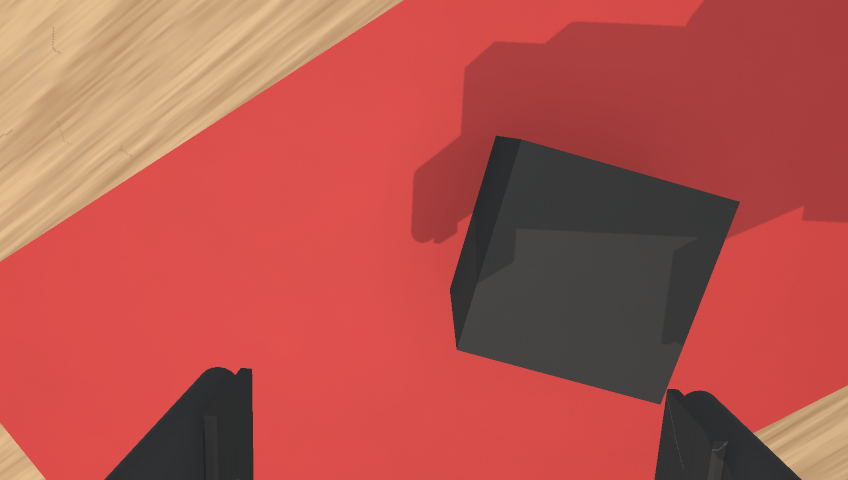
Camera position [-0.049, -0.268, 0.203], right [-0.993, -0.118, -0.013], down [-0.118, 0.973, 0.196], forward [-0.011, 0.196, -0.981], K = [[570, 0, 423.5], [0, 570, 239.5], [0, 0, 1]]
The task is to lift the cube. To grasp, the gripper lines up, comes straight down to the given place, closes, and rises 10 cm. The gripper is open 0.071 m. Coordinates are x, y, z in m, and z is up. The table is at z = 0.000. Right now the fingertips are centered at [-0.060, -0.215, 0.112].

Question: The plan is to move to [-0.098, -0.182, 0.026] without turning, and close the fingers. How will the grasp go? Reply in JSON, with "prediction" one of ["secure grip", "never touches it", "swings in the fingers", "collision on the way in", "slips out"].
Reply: {"prediction": "never touches it"}

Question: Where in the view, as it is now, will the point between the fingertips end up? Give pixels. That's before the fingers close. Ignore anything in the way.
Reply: [543, 403]

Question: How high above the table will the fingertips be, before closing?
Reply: 0.026 m
